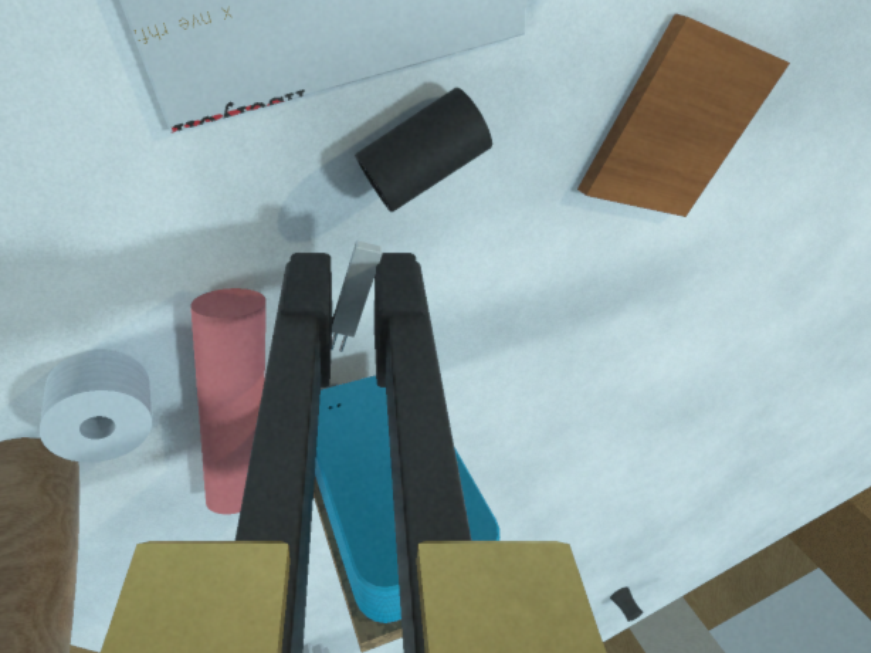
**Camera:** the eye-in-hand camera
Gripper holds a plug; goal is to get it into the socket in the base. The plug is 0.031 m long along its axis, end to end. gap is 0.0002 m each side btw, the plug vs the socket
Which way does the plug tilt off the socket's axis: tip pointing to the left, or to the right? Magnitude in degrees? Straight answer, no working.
left, 17.9°
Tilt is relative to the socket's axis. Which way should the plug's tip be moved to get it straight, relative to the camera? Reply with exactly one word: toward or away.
away
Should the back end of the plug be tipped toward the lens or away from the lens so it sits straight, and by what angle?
Toward the lens, 4.7°
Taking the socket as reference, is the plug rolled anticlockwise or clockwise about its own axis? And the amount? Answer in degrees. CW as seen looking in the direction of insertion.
Unclear from this view: somewhere between 22.0° clockwise and 14.0° anticlockwise. I'd look again from closer, or from another side.
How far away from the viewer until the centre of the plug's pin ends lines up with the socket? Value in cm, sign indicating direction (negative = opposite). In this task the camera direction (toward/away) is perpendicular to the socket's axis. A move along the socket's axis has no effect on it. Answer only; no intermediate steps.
0.78
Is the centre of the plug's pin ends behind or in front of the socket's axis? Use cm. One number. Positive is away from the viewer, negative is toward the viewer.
-0.78
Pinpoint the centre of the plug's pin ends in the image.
[336, 349]
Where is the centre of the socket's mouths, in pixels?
[334, 406]
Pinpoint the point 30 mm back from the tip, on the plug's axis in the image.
[368, 248]
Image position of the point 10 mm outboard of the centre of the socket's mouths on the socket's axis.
[332, 382]
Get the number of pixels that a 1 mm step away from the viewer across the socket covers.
2.6
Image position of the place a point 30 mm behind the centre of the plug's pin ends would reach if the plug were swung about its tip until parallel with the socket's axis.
[328, 252]
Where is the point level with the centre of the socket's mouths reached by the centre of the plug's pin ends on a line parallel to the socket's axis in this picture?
[342, 426]
